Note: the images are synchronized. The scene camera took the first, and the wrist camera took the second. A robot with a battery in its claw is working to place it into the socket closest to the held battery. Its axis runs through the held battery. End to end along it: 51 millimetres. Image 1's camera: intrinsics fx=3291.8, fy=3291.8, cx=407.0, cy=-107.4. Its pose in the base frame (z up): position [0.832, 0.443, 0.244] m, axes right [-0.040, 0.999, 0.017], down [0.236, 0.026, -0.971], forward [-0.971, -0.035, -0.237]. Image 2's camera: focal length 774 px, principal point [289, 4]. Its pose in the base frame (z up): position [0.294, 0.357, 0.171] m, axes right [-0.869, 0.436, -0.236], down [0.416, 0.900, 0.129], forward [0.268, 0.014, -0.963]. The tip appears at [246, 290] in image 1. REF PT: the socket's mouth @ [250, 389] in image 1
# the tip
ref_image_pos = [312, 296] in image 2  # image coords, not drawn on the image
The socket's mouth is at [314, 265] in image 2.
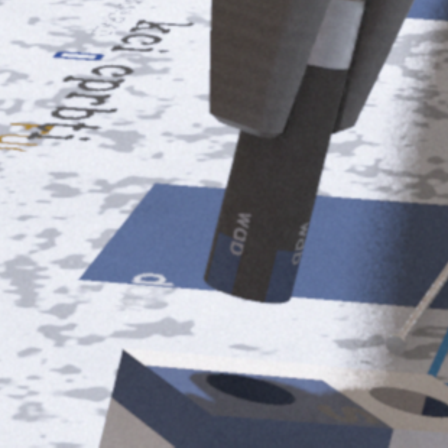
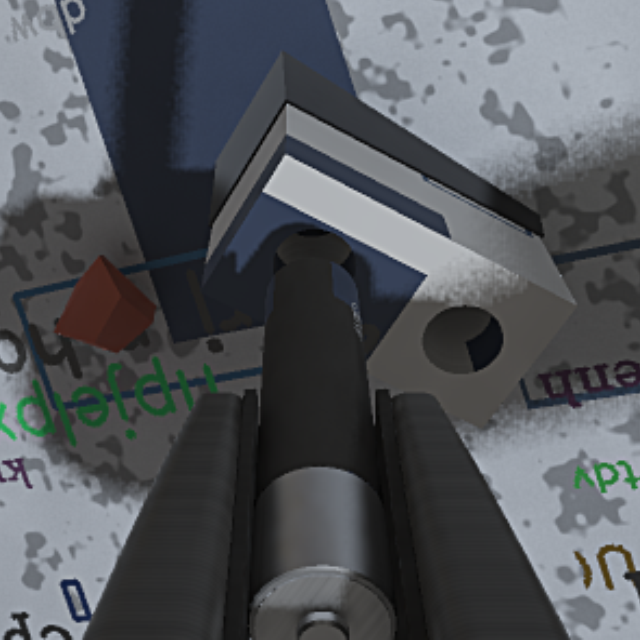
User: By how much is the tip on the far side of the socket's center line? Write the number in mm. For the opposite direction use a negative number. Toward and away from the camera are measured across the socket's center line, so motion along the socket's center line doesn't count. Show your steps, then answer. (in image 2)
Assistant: Image 2: tip at [312, 296], socket at [314, 265]
Image 1: tip at [246, 290], socket at [250, 389]
Let g be the gap along the axis, d the offset away from image 2's camera, and s the offset to the right in image 2
s ≈ -0.6 mm
In image 2 it looks 4.5 mm out along the axis: 0.56 g + 0.83 d = 4.5
In image 1 it looks 14.7 mm out along the axis: 0.97 g - 0.11 d + 0.23 s = 14.7
Solving: g = 14.8 mm, d = -4.6 mm
Final answer: -4.6

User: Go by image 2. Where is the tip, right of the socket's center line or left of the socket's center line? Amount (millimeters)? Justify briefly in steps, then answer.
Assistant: Tip at [312, 296], socket at [314, 265]
Gap along the axis ≈ 14.8 mm
Pushed straight in, it lands at [310, 243]
Its miss has a component of 3.4 px left
Scale that way ≈ 5.69 px/mm
Offset = 3.4 / 5.69 = 0.6 mm
Final answer: 0.6 mm left
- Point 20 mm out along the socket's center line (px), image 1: [280, 268]
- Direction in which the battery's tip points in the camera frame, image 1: [-0.24, 0.97, 0.10]
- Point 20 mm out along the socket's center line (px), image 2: [317, 343]
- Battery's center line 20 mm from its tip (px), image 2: [315, 391]
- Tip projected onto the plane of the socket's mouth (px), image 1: [224, 380]

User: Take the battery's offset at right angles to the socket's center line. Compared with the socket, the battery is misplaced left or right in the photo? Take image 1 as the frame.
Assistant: Left
